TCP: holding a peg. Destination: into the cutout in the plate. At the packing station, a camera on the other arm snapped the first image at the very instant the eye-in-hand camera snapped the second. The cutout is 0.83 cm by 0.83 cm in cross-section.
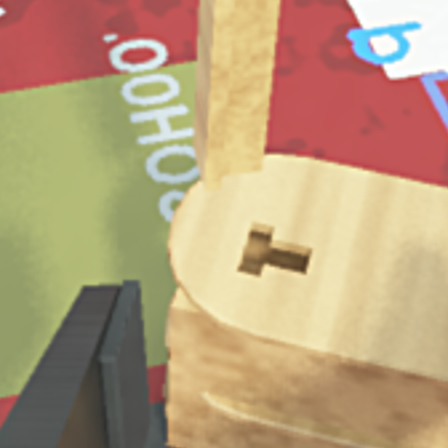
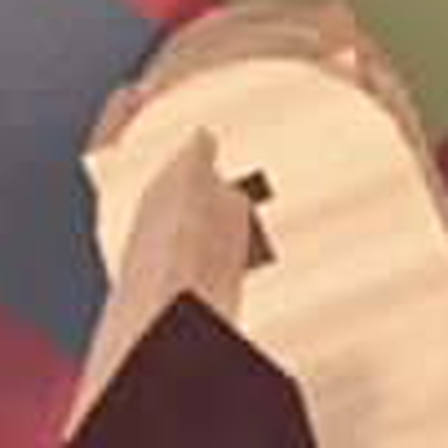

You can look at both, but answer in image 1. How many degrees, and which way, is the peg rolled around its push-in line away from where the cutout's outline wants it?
26° counterclockwise.
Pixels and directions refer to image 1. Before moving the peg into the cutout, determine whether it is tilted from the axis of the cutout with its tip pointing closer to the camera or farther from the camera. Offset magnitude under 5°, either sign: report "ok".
ok
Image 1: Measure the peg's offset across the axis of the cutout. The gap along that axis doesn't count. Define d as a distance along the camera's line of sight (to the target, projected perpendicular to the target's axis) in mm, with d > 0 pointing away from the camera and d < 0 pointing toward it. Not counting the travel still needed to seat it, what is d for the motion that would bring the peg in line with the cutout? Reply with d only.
-1.6
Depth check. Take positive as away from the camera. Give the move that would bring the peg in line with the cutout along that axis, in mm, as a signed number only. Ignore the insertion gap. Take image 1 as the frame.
-1.6
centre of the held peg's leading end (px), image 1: (228, 164)
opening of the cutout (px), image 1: (276, 253)
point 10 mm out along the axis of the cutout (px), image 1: (283, 201)
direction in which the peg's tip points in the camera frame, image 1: [-0.02, 0.69, 0.73]
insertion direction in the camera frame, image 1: [-0.02, 0.69, 0.73]
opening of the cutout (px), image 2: (237, 228)
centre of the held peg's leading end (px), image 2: (205, 187)
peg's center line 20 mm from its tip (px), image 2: (193, 245)
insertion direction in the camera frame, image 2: [-0.07, -0.29, 0.95]
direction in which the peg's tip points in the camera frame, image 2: [-0.07, -0.29, 0.95]
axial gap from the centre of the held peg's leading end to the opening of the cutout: 13.7 mm
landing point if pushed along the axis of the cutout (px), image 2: (212, 153)
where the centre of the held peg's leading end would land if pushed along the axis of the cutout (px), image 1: (223, 237)
